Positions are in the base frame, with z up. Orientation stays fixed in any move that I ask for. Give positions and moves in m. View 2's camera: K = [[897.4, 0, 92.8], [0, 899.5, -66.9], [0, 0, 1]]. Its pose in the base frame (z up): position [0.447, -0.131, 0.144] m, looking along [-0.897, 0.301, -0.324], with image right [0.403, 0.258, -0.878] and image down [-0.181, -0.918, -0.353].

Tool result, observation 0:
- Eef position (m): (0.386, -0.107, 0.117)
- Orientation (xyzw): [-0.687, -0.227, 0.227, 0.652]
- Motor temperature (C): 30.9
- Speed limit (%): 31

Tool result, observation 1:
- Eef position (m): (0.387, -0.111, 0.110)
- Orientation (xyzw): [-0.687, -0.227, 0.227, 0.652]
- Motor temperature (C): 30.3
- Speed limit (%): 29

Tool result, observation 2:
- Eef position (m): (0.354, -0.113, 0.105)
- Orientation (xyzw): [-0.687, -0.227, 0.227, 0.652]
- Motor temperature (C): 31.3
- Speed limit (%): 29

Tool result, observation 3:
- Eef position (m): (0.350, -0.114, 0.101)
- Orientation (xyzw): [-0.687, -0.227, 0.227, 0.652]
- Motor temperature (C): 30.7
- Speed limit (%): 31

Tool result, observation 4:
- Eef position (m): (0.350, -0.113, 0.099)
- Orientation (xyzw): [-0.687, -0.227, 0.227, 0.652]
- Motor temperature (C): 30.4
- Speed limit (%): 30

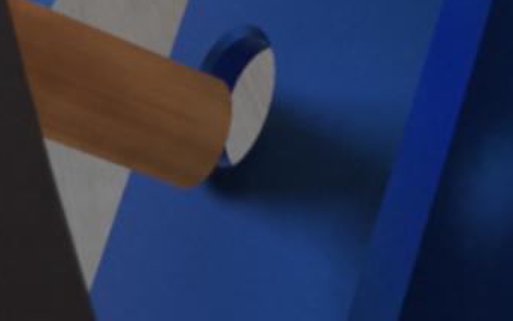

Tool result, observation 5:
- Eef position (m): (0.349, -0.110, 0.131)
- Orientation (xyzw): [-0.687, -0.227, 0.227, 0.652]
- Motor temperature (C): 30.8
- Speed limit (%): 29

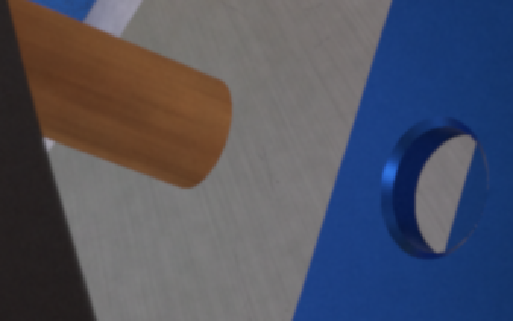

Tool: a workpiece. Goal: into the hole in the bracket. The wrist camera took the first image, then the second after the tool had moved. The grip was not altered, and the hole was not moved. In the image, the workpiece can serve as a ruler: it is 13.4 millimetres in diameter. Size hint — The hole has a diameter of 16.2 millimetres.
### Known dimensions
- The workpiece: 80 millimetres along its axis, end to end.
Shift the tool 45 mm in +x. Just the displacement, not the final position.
(0.045, 0.000, 0.000)
